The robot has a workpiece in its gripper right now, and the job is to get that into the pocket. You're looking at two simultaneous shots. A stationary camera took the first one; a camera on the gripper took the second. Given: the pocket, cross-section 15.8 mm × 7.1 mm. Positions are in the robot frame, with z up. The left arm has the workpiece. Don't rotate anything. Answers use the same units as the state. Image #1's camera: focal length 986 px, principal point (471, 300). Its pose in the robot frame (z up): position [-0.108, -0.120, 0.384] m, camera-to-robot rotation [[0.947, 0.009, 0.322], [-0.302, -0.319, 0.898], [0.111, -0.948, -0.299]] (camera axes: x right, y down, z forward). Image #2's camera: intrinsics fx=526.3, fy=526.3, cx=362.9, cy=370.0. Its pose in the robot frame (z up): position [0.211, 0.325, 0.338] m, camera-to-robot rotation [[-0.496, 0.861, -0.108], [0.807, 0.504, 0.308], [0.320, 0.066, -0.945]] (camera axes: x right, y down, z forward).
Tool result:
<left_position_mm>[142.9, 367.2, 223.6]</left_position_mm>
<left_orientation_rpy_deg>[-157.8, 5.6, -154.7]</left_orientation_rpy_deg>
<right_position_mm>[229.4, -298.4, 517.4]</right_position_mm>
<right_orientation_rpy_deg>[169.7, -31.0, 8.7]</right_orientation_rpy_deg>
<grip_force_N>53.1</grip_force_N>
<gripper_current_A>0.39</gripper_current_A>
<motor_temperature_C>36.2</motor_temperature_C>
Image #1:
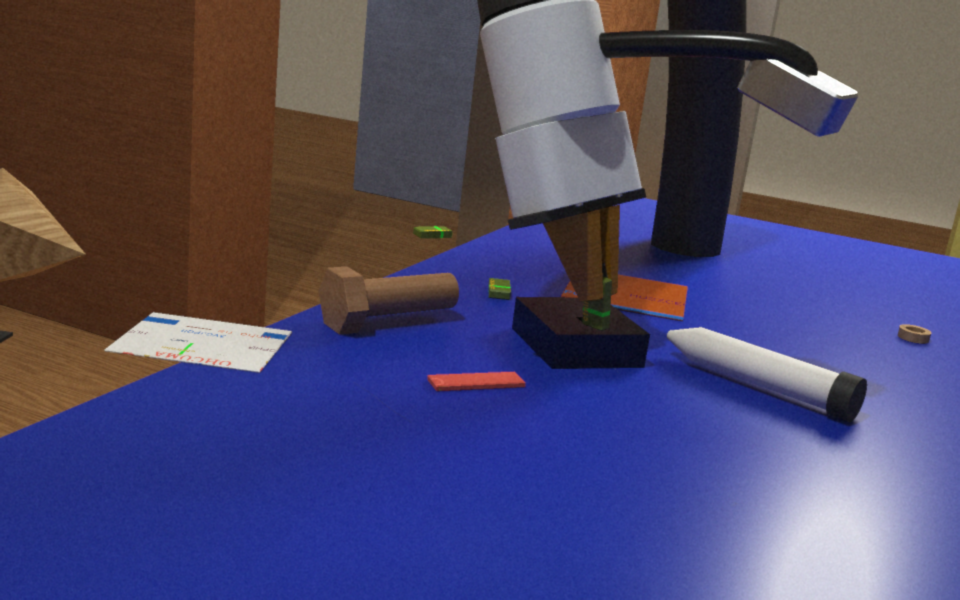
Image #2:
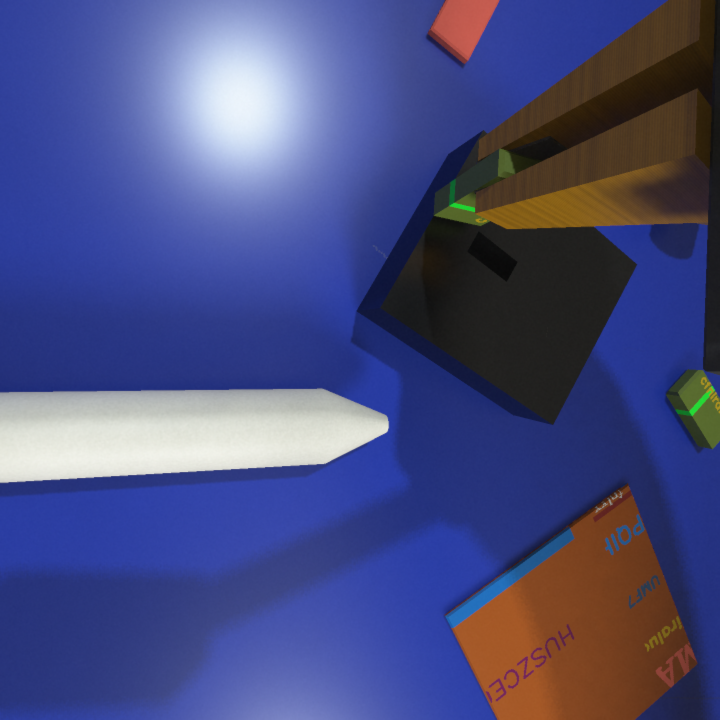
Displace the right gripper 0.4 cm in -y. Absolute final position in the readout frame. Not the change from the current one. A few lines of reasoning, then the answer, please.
Now at [229.4, -298.4, 517.4]
Move by [0.0, -4.0, 0.0]
x: 229.4 + 0.0 = 229.4
y: -298.4 - 4.0 = -302.4
z: 517.4 + 0.0 = 517.4
So: [229.4, -302.4, 517.4]
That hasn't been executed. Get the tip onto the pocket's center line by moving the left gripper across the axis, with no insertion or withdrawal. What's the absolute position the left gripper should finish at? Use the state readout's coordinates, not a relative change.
[145.5, 385.1, 223.6]
